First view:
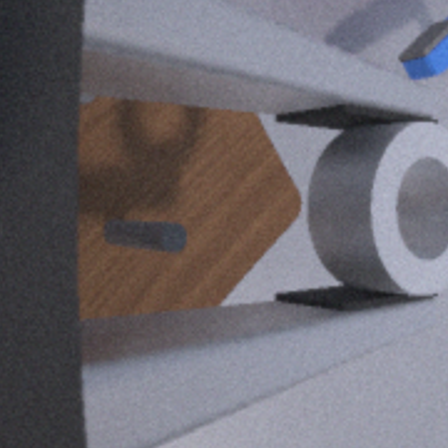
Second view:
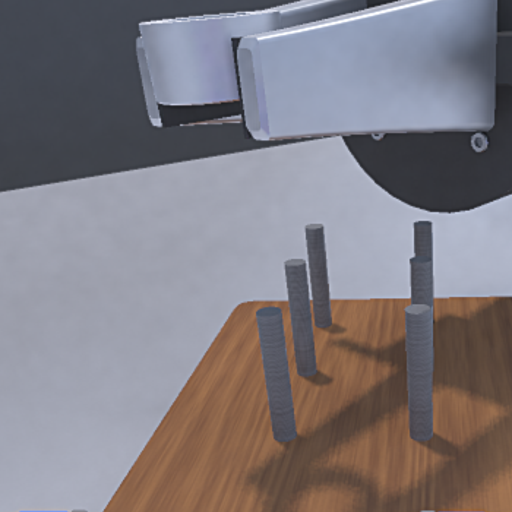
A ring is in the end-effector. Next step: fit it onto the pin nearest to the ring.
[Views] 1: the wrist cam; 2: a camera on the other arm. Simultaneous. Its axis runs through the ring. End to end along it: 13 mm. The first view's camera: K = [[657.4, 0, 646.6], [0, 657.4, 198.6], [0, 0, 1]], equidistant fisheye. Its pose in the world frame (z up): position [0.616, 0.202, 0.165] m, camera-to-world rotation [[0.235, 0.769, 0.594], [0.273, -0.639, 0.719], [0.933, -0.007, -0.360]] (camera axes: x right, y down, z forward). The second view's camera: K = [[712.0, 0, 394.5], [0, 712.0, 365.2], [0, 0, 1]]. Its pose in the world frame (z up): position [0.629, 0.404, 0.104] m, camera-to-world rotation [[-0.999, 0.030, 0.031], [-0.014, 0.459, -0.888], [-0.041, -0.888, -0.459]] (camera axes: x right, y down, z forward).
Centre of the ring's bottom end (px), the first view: (364, 207)
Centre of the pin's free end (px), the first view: (174, 237)
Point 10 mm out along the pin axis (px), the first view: (197, 239)
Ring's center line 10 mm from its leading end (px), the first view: (412, 208)
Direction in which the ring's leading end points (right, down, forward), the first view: [-0.95, -0.01, 0.32]
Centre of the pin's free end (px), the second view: (268, 311)
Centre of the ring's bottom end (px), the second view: (224, 93)
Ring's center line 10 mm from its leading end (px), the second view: (214, 36)
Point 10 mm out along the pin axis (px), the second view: (263, 271)
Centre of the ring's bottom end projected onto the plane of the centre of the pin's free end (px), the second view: (257, 329)
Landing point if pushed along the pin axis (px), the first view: (207, 207)
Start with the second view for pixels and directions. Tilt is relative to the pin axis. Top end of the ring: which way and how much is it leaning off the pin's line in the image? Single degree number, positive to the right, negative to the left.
-2°
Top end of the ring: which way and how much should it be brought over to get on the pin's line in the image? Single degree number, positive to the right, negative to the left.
2°
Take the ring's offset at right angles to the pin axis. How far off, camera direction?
9.8 mm too close to the camera.
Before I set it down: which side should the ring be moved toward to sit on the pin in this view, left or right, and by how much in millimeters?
Right, 3.0 millimeters
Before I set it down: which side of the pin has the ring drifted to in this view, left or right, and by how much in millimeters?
Left, 3.0 millimeters
